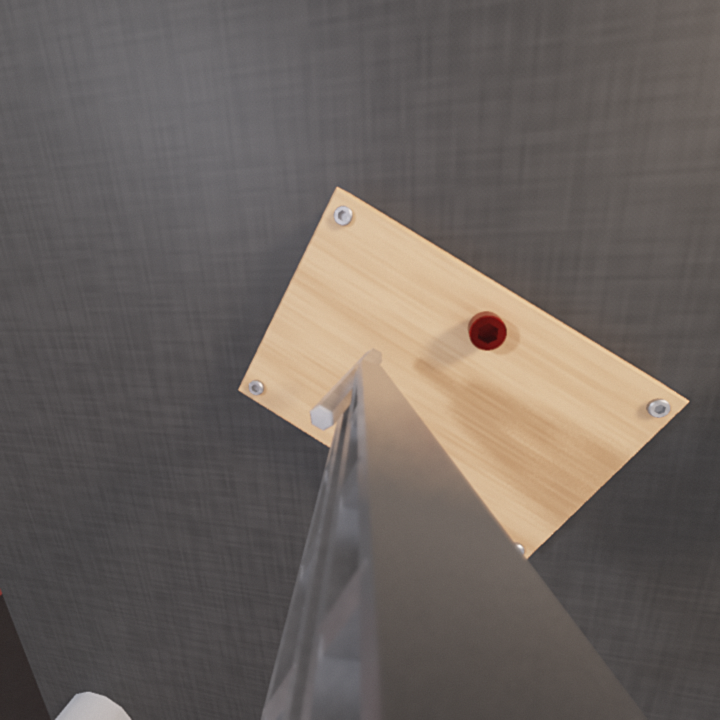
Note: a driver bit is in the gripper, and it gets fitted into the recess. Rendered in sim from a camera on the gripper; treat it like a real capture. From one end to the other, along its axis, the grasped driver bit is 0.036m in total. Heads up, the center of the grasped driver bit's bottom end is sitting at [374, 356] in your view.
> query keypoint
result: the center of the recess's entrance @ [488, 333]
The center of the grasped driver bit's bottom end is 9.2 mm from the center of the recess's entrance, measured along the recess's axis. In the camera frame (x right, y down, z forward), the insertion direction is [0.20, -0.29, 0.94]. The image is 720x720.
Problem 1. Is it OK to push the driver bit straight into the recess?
No. Tilt the driver bit's rear end 5 degrees right, pivoting on its leading end. Turn it 5 degrees clockwise, as seen from its rear end. Shift the driver bit 28.5 mm right and 5.3 mm up in the image. Then slide it straight in.
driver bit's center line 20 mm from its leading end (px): [350, 384]
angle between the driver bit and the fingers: 23 degrees
